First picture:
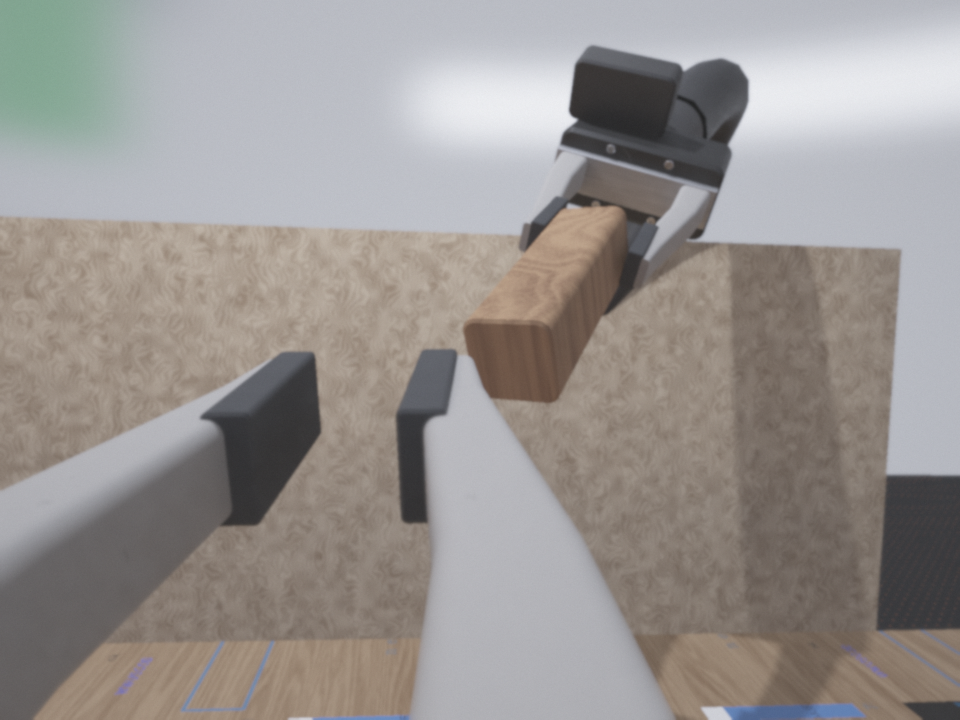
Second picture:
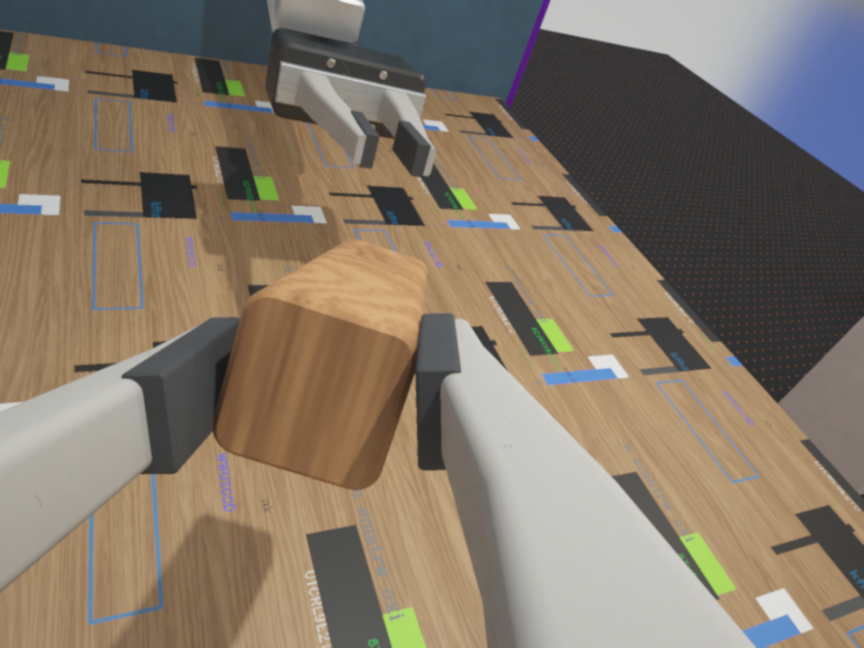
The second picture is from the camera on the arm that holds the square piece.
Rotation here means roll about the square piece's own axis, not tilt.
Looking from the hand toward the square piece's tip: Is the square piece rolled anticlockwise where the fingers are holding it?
No
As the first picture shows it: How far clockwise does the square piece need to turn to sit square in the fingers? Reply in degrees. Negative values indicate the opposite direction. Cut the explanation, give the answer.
19
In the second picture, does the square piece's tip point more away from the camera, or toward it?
Away
